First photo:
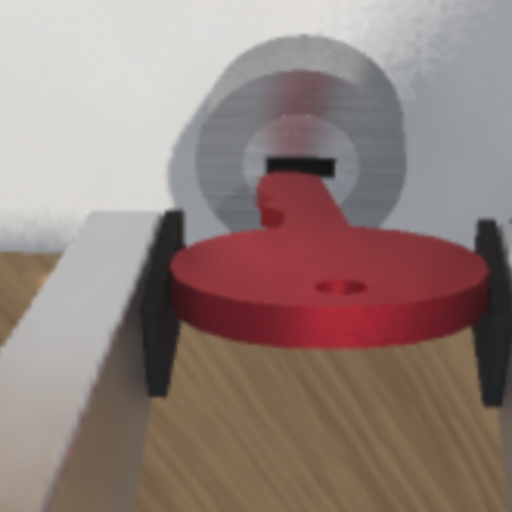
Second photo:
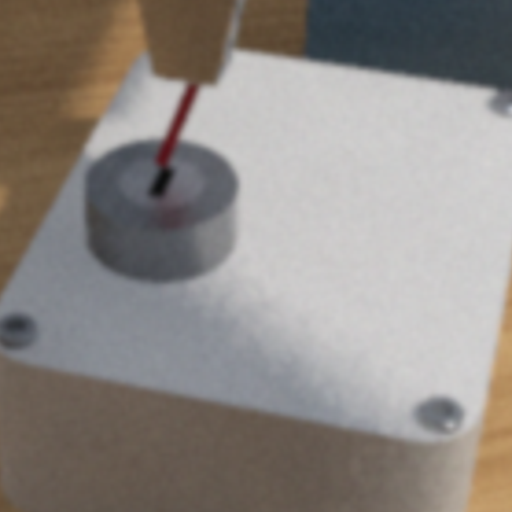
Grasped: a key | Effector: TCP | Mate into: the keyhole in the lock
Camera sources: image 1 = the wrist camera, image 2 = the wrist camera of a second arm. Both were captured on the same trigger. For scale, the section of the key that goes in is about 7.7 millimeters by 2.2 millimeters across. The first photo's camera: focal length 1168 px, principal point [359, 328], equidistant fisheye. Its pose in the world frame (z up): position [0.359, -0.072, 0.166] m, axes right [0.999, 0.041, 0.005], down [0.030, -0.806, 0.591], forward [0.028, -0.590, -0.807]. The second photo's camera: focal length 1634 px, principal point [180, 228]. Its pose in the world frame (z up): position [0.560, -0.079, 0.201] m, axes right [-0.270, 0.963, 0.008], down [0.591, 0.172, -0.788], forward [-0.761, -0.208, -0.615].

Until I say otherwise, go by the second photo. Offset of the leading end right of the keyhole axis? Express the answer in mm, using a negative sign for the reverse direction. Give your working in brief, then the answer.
Leading end at [162, 161], keyhole at [161, 182]
Gap along the axis ≈ 2.8 mm
Pushed straight in, it lands at [162, 175]
Its miss has a component of 0.5 px right
Scale that way ≈ 6.17 px/mm
Offset = 0.5 / 6.17 = 0.1 mm
Answer: 0.1

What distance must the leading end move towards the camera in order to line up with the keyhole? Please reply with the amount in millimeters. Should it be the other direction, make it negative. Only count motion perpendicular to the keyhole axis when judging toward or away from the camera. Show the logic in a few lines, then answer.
The second photo: leading end at [162, 161], keyhole at [161, 182]
The first photo: leading end at [283, 181], keyhole at [300, 166]
Let g be the gap along the axis, d the offset away from the second photo's camera, and s the offset to the right in the second photo
s ≈ 0.1 mm
In the second photo it looks 3.4 mm out along the axis: 0.81 g + 0.59 d = 3.4
In the first photo it looks -1.9 mm across the axis (right is positive): -0.94 d - 0.33 s = -1.9
Solving: g = 2.8 mm, d = 2.0 mm
Answer: 2.0

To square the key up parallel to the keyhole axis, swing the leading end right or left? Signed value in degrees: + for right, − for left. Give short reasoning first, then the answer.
Leading end at [162, 161]
10 mm back along its center line: [179, 120]
If it were straight, that would be at [162, 109]
The difference has a component of 17.0 px right
At about 6.36 px/mm, that's 17.0 / 6.36 = 2.7 mm
Its rear end leans asin(2.7 / 10) = 16° that way, so its leading end points left
Answer: 16

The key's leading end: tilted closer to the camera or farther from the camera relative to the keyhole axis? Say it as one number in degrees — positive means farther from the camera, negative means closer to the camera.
13

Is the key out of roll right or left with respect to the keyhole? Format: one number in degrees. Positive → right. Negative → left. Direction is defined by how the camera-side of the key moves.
0
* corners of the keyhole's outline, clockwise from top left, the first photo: [265, 155], [336, 157], [335, 178], [265, 176]
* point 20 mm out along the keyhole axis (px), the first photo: [293, 258]
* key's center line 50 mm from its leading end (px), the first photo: [339, 303]
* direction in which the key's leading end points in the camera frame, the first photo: [-0.15, -0.31, 0.94]
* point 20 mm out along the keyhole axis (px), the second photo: [161, 77]
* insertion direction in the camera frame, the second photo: [-0.01, 0.79, 0.62]
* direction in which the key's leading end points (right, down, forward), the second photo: [-0.28, 0.61, 0.74]
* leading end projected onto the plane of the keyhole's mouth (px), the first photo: [284, 169]
